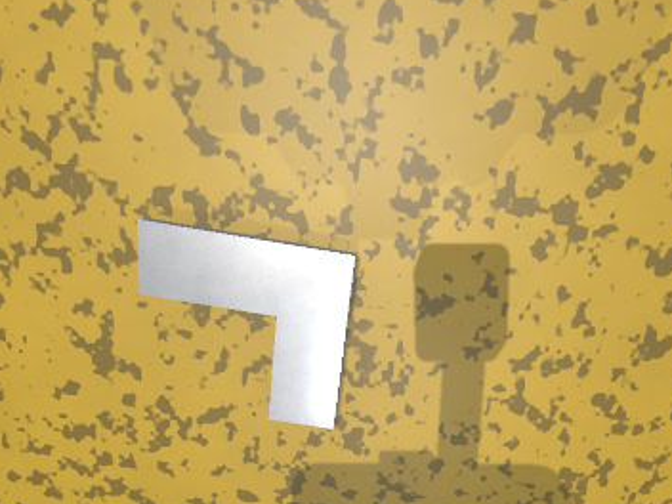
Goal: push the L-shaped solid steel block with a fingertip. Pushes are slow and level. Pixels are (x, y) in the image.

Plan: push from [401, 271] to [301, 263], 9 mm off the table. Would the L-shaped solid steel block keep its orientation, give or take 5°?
No
